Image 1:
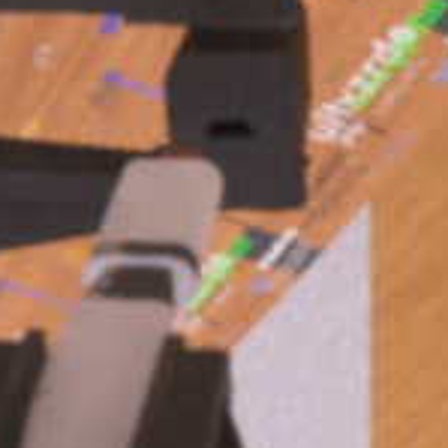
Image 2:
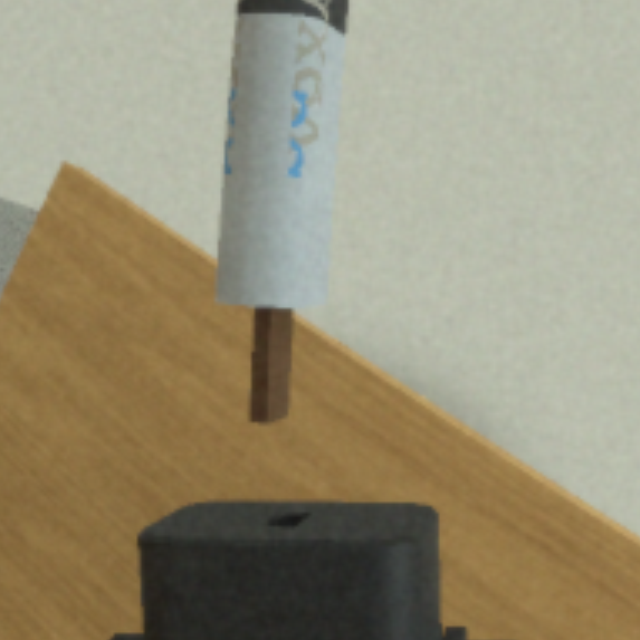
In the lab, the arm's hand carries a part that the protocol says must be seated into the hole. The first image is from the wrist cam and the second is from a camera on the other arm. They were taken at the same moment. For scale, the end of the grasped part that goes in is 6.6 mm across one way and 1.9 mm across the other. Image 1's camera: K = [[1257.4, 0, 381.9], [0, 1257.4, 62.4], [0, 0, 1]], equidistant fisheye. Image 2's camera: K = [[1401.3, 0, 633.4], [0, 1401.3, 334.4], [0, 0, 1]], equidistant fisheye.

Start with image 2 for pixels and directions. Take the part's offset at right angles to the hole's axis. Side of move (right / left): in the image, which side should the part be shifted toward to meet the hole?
Right
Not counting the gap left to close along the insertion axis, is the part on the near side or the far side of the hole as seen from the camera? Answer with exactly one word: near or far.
near
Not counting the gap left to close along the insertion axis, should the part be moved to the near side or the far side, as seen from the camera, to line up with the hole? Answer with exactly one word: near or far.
far
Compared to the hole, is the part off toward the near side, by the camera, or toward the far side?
Toward the near side, 5.8 mm.
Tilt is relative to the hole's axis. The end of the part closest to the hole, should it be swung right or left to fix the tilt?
It should be swung right.
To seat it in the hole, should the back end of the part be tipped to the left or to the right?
left
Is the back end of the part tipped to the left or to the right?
right
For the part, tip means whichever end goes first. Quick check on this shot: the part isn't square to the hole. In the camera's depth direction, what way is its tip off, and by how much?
Away from the camera, 1.6°
